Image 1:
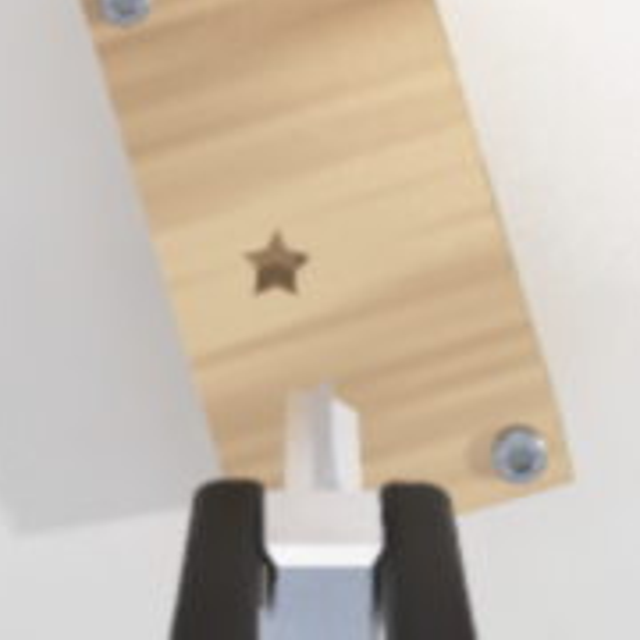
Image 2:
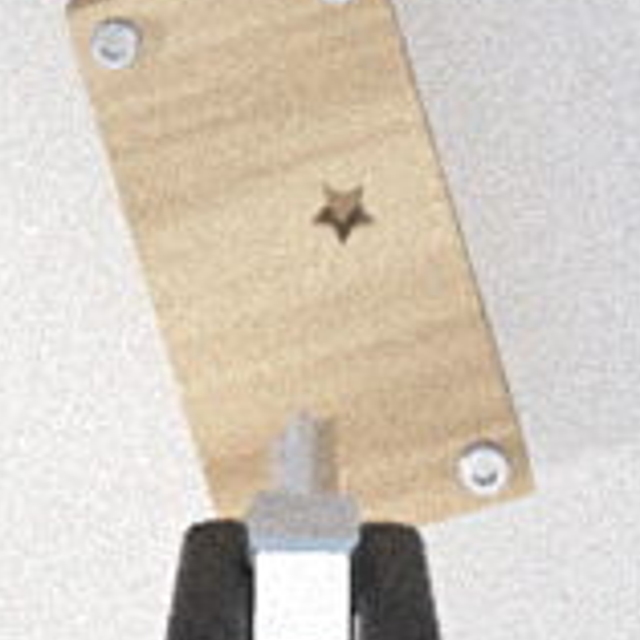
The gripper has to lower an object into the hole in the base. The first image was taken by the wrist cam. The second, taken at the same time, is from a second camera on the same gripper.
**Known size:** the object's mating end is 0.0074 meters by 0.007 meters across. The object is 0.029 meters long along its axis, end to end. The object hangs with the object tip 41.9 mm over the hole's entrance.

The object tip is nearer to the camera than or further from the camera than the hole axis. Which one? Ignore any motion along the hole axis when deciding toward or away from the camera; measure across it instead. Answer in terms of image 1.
Nearer

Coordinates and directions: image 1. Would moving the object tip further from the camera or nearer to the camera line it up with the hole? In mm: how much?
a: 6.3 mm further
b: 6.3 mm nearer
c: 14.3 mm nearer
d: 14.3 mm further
a

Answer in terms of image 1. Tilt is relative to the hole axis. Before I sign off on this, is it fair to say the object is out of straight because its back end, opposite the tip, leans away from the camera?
Yes

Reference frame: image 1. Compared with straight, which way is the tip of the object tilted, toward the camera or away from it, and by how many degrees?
Toward the camera, 2°

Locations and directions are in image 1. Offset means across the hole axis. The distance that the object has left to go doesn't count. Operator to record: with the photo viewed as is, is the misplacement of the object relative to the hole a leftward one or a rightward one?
Rightward

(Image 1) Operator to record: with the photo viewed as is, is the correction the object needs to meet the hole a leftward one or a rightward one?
Leftward

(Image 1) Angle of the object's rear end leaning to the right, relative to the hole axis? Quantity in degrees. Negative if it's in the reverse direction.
1

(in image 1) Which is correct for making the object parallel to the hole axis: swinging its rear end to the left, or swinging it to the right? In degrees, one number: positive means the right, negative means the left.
-1

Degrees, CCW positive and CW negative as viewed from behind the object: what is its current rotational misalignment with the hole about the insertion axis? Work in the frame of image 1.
-18°
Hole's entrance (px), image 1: (275, 267)
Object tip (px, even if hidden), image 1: (316, 409)
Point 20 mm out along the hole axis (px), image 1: (271, 354)
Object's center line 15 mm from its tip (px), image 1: (320, 507)
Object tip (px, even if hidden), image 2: (306, 436)
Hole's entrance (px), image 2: (343, 212)
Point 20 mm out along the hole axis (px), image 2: (348, 283)
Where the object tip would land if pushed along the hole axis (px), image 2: (305, 260)
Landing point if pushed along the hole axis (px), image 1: (317, 215)

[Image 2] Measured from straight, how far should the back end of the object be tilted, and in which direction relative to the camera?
2°, away from the camera
